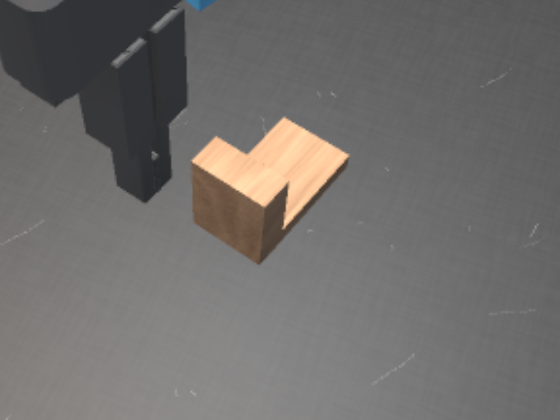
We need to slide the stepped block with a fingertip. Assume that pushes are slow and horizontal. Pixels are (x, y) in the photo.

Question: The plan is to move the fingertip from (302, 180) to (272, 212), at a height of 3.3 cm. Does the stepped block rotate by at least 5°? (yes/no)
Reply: yes
